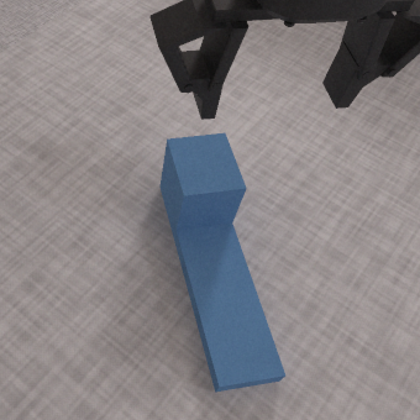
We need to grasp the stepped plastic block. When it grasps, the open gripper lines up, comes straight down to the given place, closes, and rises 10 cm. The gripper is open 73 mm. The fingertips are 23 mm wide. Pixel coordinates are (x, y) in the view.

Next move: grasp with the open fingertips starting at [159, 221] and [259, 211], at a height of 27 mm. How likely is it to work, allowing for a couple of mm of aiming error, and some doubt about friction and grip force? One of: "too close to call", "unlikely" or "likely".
likely
